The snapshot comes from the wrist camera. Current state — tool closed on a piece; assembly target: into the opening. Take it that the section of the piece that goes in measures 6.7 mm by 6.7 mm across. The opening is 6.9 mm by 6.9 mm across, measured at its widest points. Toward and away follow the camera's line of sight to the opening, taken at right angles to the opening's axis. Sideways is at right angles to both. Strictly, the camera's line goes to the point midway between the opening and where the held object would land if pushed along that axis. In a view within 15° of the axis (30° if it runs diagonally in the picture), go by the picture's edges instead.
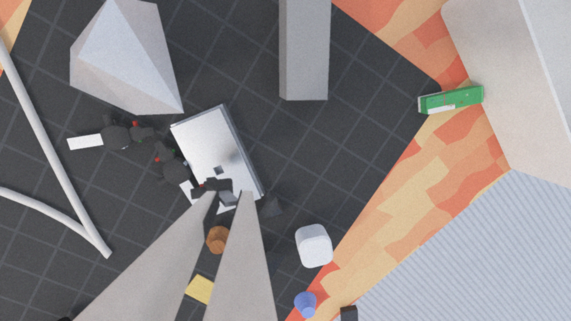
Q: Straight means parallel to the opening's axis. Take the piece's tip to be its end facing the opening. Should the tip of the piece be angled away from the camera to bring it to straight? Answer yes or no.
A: no
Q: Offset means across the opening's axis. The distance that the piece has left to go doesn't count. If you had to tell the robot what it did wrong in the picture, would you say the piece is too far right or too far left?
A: I'd say it's too far left.
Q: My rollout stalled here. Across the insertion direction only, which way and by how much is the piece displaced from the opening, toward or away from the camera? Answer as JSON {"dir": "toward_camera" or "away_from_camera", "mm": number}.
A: {"dir": "away_from_camera", "mm": 2}
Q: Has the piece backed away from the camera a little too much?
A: Yes
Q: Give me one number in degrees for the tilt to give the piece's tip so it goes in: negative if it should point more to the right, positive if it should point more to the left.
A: -15°
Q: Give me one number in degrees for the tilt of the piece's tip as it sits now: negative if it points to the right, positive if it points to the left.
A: +15°
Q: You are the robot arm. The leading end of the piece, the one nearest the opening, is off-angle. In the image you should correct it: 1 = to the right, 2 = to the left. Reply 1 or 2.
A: 1
